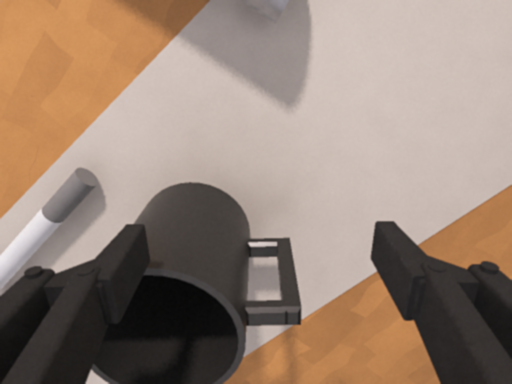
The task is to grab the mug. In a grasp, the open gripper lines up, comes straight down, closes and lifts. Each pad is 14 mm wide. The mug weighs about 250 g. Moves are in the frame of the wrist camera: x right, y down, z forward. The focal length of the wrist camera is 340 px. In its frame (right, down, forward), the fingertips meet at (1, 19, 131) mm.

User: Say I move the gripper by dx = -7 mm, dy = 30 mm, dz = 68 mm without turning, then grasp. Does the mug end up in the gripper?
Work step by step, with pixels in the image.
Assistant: Open fingertips: (172, 277) and (319, 275)
Their height above the table: 57 mm
Way in: clear.
The fingers overlap it by 44 mm from their tips.
Width at the pads: 32 mm
Once gripped, the pads press on it about 5° from head-on.
Weight: about 250 g
Center of mass: (193, 267), 45 mm horizontally from the middle of where it's gripped
The pads can hold that.
Answer: Yes.
